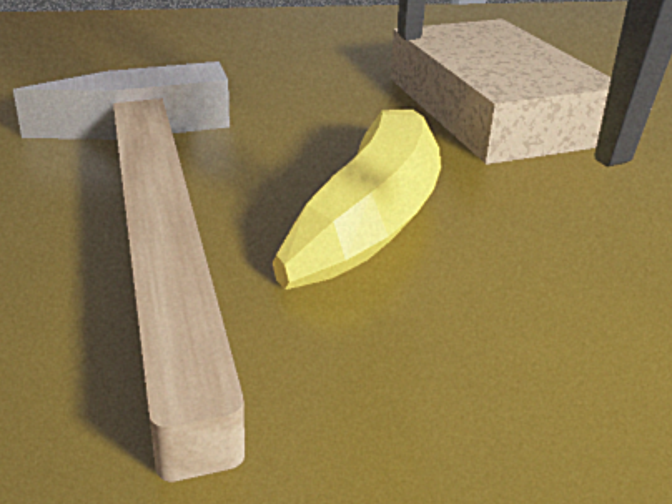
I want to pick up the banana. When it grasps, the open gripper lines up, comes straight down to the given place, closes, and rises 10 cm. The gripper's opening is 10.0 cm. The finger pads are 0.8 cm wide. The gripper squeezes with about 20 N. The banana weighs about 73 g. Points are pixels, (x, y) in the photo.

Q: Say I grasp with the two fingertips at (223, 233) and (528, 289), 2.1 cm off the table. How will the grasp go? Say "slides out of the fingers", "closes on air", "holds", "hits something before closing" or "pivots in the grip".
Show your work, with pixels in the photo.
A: Way in: clear.
Between the pads: nothing. They close 0.6 cm to the side of it.
Answer: closes on air
